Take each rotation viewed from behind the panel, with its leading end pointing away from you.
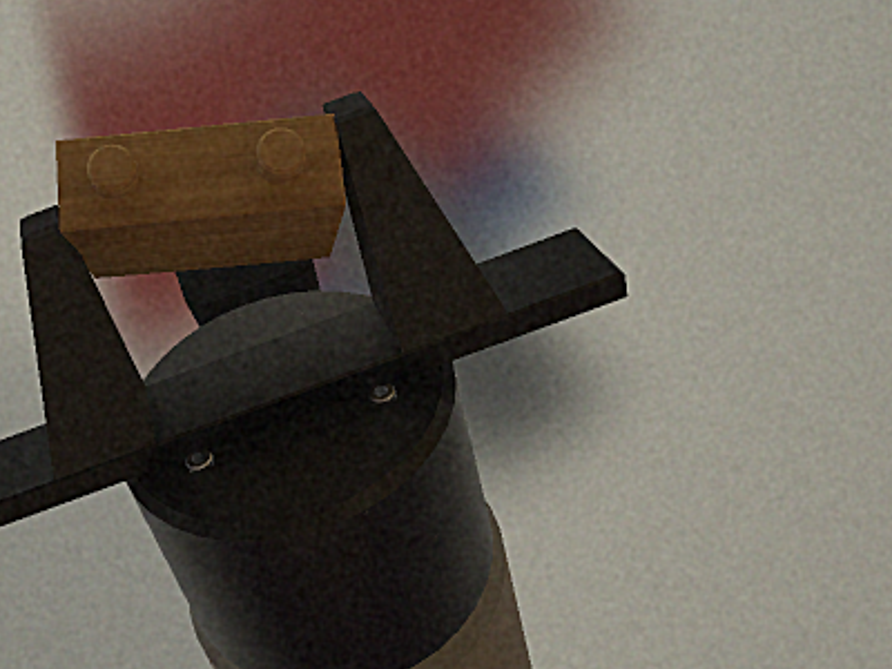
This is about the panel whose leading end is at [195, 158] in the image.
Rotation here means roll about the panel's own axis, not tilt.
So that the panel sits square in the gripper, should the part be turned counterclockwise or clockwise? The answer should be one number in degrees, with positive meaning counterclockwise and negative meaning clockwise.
-15
